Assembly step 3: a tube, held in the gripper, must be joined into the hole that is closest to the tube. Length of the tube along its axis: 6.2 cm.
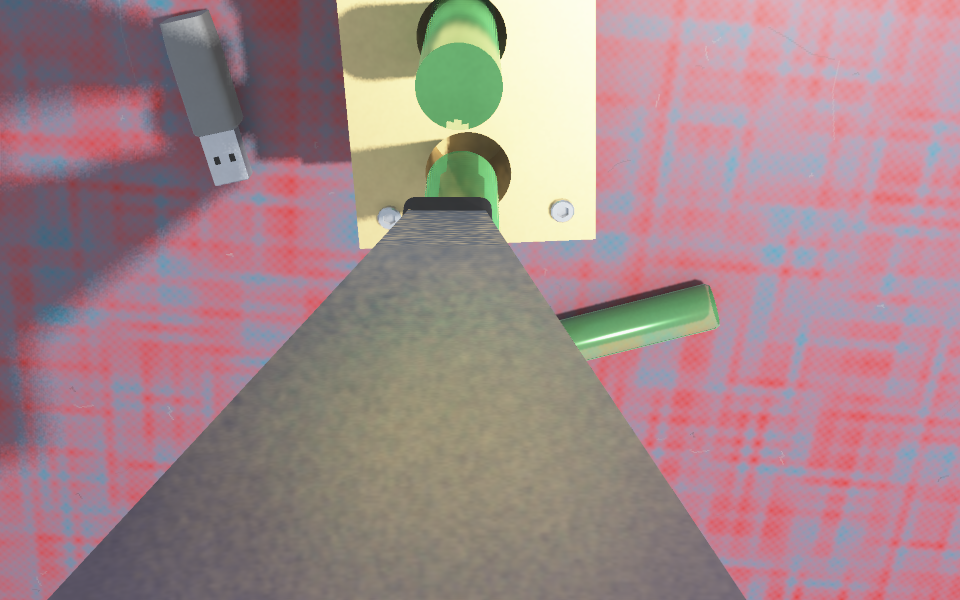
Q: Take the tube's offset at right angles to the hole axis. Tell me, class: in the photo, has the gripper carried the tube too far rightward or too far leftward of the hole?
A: It has carried it too far leftward.

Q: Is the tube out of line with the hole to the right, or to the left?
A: left

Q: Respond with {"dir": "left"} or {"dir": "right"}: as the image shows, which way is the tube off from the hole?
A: {"dir": "left"}

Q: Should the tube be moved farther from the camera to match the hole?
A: Yes

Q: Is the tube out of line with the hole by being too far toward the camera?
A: Yes
